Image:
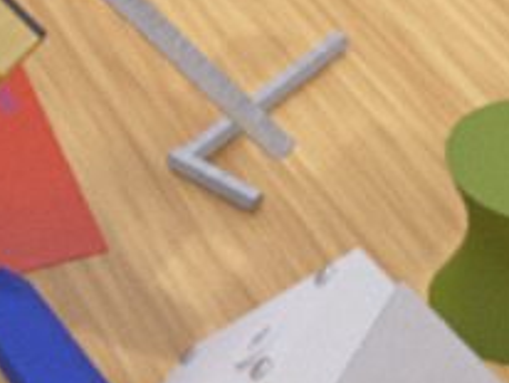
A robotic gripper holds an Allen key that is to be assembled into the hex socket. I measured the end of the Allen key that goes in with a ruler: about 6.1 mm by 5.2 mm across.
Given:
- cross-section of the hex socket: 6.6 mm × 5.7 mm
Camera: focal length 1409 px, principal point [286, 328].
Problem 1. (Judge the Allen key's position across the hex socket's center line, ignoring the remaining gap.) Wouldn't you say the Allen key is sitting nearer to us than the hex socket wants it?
No
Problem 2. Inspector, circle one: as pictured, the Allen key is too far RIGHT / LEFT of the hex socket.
Right
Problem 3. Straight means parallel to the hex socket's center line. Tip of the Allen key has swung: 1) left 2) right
2
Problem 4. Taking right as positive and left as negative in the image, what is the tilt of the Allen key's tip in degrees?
3°
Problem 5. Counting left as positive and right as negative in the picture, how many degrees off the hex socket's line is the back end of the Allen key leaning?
3°
